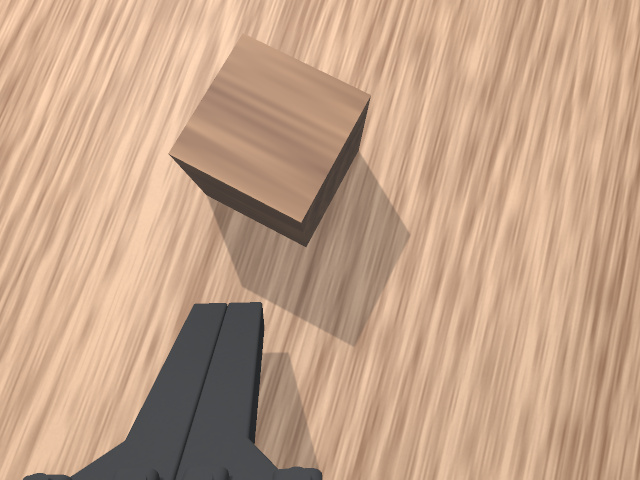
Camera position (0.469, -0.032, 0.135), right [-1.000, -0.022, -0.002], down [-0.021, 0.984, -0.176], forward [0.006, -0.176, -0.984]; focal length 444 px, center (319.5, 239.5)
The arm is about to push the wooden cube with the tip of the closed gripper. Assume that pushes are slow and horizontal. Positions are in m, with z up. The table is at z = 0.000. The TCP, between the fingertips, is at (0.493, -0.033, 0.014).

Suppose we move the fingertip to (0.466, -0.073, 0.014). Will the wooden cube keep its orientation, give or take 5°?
No.

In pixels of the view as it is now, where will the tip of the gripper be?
(335, 175)

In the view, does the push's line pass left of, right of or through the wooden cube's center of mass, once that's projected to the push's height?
Right of it

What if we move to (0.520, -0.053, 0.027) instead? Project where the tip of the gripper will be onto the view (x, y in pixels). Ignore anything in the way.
(117, 228)
